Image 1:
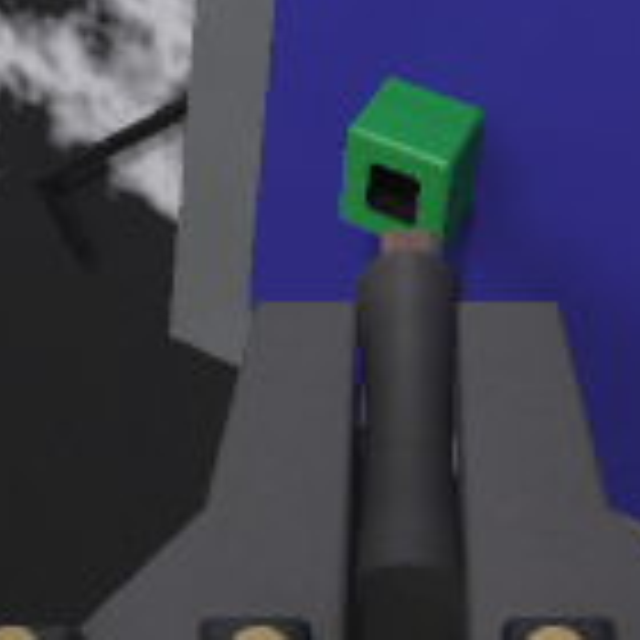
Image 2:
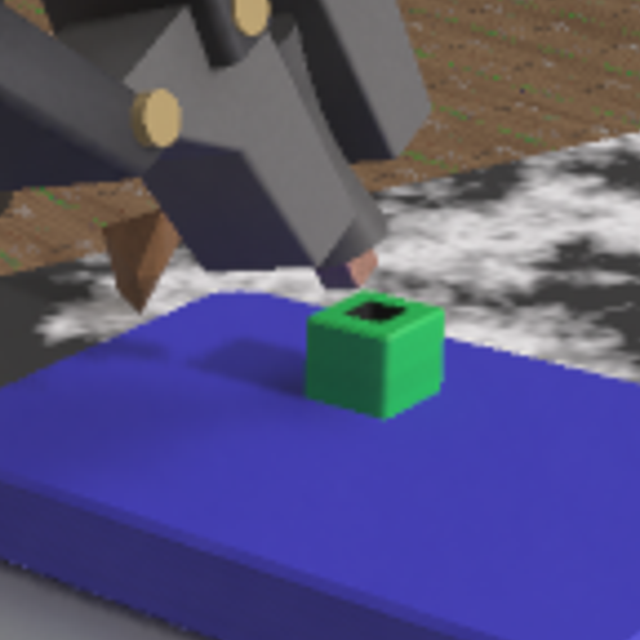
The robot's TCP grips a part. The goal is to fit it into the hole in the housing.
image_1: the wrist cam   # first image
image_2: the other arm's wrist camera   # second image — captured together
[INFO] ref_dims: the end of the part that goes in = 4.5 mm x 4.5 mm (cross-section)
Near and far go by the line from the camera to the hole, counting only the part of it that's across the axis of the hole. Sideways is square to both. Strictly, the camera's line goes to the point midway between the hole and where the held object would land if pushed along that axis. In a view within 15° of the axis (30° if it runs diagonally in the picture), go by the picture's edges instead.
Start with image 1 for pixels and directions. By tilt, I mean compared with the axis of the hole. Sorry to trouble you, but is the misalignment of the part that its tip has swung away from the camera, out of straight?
No
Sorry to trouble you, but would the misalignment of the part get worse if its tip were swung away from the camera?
No
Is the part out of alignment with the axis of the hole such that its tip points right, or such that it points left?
left
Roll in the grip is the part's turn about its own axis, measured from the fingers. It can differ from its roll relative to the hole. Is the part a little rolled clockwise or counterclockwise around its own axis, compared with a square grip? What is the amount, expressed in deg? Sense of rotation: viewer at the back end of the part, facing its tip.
Unclear from this view: somewhere between 7° clockwise and 21° counterclockwise. I'd look again from closer, or from another side.
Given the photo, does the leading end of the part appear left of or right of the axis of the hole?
right
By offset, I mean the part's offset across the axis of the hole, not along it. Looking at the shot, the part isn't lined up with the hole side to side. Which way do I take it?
Left
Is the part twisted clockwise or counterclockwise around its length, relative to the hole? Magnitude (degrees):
Unclear from this view: somewhere between 19° clockwise and 9° counterclockwise. A closer look or another angle would help.
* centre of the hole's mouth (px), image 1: (392, 194)
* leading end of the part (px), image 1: (408, 247)
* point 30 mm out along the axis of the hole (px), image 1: (221, 454)
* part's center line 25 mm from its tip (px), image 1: (407, 569)
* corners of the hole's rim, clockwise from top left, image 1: (369, 160), (420, 180), (415, 228), (364, 207)
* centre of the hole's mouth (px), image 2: (375, 311)
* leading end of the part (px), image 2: (351, 276)
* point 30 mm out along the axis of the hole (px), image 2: (387, 8)
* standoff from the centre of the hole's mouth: 5 mm
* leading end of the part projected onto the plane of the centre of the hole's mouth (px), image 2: (350, 321)
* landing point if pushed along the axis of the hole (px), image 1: (428, 213)
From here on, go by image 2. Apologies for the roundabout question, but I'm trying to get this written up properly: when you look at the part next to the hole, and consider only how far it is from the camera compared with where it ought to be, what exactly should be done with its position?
Move it farther from the camera
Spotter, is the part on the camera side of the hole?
Yes
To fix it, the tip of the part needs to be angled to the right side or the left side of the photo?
It needs to be angled to the left side.
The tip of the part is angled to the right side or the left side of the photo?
It is angled to the right side.
